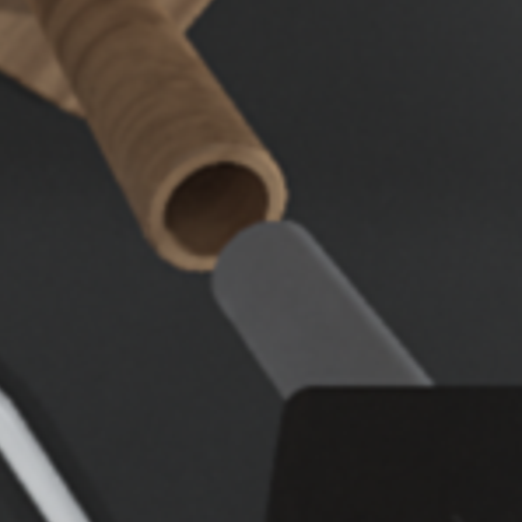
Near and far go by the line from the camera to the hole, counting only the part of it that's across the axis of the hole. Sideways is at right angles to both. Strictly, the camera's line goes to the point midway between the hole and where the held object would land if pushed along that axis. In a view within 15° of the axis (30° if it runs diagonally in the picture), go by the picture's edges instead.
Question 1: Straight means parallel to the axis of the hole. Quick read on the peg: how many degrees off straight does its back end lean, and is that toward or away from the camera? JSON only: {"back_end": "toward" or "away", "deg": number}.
{"back_end": "away", "deg": 3}
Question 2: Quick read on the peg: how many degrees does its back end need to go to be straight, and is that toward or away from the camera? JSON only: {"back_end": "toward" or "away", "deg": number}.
{"back_end": "toward", "deg": 3}
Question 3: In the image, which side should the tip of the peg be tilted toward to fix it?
Right
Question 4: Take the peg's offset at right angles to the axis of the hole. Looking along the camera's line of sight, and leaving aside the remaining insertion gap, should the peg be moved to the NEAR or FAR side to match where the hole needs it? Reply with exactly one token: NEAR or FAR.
NEAR
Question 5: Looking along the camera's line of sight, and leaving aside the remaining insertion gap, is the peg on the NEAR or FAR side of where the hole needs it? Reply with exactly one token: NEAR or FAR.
FAR
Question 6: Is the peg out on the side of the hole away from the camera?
Yes
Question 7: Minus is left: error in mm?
0.8 mm
